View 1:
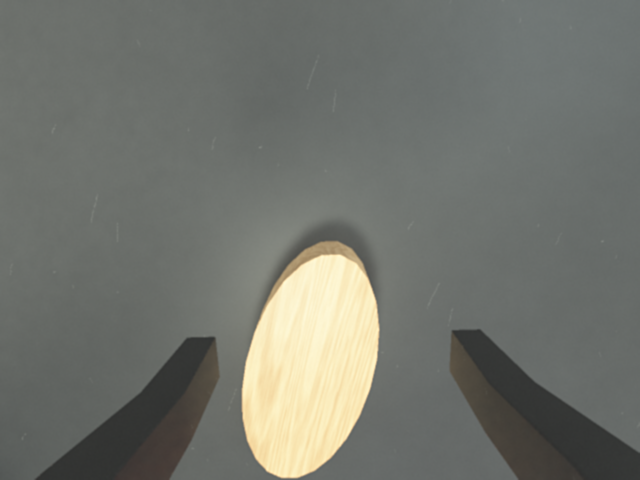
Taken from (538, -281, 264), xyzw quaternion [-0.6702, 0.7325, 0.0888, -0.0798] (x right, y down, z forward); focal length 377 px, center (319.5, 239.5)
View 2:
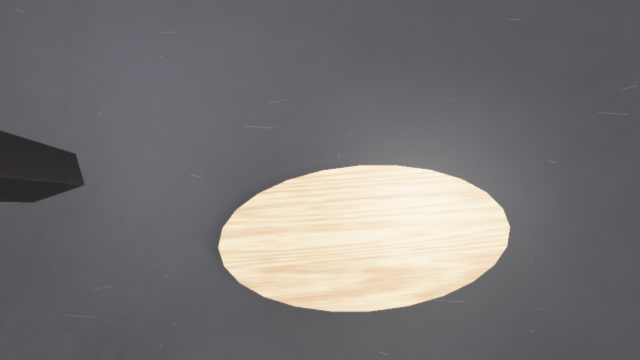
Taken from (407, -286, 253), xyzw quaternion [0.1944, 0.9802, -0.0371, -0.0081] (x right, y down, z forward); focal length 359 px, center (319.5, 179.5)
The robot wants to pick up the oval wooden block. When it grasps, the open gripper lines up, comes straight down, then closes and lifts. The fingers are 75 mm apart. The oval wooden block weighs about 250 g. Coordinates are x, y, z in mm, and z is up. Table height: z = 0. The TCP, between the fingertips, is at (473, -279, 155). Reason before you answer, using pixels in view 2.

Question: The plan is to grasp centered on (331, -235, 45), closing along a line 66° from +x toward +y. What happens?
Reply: Open fingertips: (474, 306) and (474, 174)
Their height above the table: 45 mm
Way in: clear.
Between the pads: nothing. They close 9 mm short of it.
Answer: The fingers miss it, and close on air.
